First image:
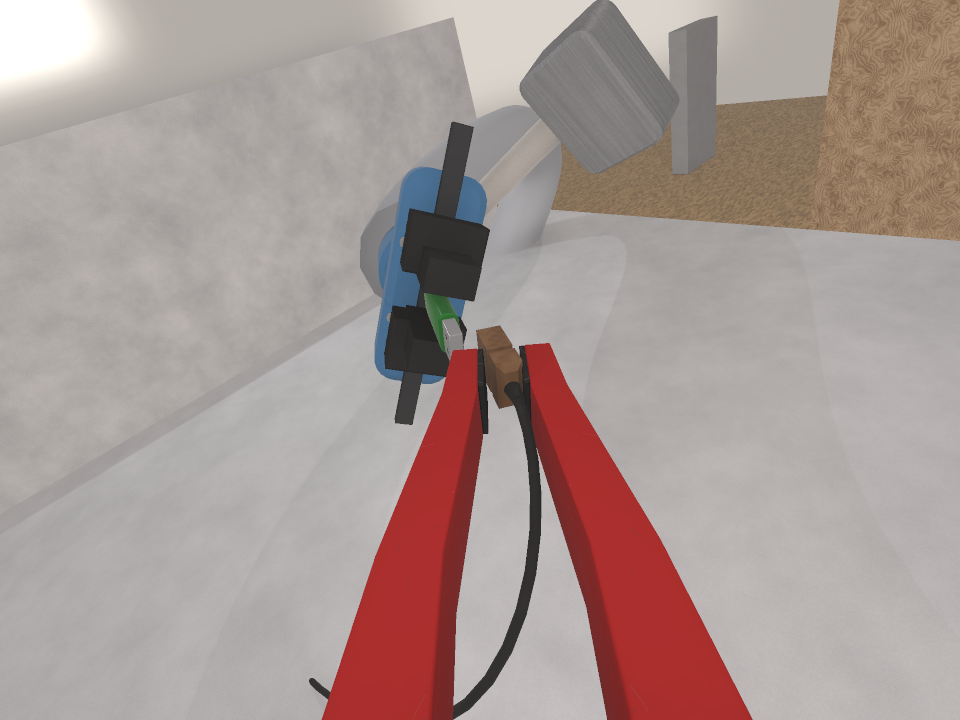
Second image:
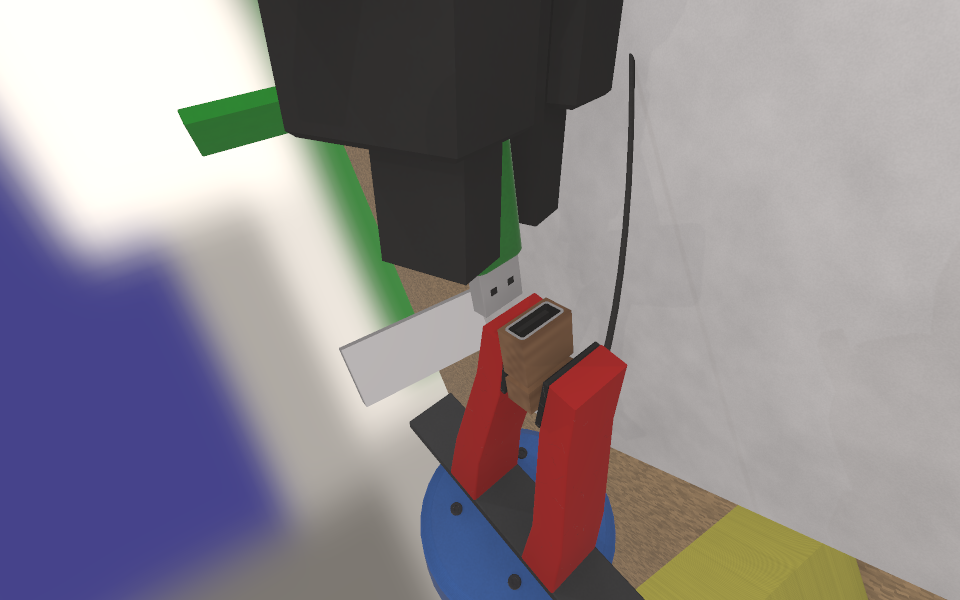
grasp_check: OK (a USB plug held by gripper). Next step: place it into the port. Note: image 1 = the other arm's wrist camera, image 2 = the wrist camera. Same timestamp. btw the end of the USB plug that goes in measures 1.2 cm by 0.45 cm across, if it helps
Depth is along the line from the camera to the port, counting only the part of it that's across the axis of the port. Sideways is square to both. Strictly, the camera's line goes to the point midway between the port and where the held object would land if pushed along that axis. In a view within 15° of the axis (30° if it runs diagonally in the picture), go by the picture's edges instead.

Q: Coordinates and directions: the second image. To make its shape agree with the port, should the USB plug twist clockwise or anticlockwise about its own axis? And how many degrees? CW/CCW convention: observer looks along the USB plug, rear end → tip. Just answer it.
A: 1.8° clockwise
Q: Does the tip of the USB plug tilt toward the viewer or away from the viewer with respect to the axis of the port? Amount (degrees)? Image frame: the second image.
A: 0.0°
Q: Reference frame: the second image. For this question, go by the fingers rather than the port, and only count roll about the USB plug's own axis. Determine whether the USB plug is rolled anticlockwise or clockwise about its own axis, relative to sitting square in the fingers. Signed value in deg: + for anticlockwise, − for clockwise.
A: -19.0
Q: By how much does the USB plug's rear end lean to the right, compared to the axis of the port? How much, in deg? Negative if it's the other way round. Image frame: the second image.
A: 0.0
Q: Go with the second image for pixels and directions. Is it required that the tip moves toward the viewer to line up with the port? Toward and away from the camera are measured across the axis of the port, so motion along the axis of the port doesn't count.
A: yes
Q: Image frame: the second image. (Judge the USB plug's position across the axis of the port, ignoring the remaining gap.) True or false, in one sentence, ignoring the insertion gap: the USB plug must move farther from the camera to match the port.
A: False, it must not move farther from the camera.
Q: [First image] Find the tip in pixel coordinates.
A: (457, 351)
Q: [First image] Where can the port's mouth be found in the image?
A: (489, 348)
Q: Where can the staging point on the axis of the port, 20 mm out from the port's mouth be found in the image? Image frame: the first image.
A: (475, 321)
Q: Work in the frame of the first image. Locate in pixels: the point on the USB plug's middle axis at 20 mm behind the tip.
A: (445, 323)
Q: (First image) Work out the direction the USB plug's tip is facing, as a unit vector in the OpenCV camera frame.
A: [0.25, 0.50, -0.83]
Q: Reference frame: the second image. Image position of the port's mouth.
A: (534, 319)
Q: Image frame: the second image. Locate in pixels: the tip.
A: (498, 302)
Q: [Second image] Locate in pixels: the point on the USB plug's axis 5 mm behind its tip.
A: (496, 285)
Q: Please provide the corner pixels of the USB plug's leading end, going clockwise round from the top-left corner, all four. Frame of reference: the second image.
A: (473, 311), (510, 287), (523, 293), (486, 318)
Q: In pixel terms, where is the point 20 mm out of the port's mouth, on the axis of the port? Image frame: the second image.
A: (526, 241)
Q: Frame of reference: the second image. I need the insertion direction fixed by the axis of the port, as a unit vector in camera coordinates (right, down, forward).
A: [0.15, 0.80, 0.58]
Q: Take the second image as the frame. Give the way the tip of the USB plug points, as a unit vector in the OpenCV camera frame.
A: [0.15, 0.80, 0.58]
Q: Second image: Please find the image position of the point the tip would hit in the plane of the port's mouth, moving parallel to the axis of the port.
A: (499, 304)
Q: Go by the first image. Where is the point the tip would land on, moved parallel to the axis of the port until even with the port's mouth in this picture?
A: (457, 351)
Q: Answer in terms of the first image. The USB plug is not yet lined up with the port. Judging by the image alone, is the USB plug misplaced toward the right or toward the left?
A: Toward the left
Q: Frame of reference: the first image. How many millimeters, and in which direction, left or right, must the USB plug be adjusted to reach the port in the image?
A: 9.9 mm, right
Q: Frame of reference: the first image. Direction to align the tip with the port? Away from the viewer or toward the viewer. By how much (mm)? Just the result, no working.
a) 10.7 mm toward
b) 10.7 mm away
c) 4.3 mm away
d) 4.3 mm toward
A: c
